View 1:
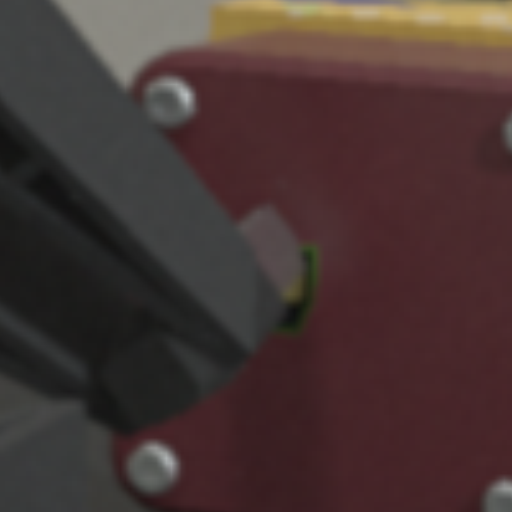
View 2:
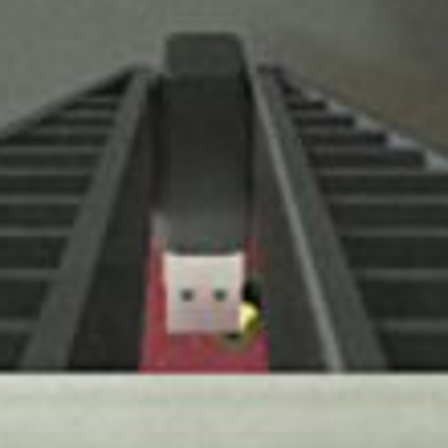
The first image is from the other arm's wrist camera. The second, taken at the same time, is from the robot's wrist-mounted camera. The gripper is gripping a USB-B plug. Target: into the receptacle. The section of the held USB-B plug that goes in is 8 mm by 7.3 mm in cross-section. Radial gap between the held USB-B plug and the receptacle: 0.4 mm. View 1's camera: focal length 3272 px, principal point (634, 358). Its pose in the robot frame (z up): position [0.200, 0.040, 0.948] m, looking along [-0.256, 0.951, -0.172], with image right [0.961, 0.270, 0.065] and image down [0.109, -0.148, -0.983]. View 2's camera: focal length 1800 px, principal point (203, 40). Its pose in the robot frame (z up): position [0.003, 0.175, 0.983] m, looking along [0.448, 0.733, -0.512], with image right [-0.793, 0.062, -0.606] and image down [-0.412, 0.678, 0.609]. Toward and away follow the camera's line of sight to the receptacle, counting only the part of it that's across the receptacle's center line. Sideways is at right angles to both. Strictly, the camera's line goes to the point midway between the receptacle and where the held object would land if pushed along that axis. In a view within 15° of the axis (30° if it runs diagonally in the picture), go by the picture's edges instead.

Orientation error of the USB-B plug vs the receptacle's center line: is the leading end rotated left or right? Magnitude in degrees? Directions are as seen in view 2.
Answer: 9° left
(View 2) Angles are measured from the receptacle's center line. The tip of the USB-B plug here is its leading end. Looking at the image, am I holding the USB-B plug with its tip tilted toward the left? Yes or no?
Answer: Yes
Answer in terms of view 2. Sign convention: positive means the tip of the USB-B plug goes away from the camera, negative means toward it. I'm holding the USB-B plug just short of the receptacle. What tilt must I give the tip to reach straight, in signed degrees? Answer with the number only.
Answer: 9
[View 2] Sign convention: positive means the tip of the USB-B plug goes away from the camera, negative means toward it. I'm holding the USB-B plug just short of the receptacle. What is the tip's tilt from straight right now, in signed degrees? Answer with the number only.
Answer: -9
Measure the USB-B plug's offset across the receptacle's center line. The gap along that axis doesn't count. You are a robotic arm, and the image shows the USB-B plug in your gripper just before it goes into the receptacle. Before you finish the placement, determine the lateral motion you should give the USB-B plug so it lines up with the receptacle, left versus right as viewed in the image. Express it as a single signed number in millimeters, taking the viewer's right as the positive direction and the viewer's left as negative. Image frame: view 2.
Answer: +2.7 mm
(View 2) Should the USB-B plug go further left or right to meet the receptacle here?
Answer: right
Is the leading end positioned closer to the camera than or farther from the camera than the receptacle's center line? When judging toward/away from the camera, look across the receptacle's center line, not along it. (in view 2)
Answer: Closer
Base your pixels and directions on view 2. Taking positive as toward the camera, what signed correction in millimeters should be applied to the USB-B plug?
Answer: -2.7 mm
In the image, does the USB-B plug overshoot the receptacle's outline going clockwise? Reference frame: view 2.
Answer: No.
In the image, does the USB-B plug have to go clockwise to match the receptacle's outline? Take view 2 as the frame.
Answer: Yes.
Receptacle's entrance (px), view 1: (268, 287)
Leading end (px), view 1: (262, 252)
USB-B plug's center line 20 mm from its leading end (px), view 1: (199, 324)
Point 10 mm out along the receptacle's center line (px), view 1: (238, 301)
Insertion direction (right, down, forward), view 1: [0.18, -0.16, 0.97]
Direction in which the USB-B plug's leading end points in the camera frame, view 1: [0.19, -0.37, 0.91]
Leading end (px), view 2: (203, 311)
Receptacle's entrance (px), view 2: (226, 300)
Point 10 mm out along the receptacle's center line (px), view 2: (214, 244)
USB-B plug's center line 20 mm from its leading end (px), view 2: (203, 168)
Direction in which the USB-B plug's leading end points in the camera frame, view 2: [0.00, 0.83, 0.56]
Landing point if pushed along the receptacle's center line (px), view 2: (206, 324)
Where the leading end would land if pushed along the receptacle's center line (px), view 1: (269, 249)
